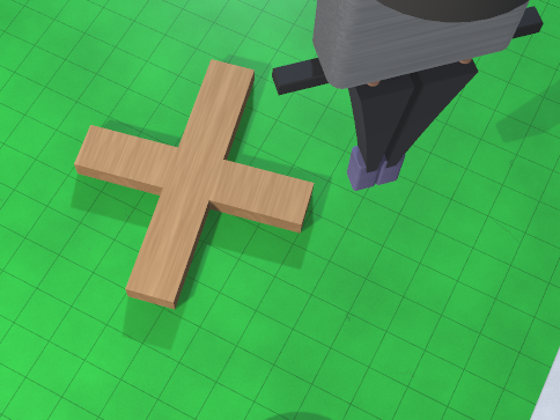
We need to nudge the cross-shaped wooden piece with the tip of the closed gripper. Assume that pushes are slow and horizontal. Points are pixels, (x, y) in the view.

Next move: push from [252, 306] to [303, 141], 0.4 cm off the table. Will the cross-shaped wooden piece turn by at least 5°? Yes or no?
Yes
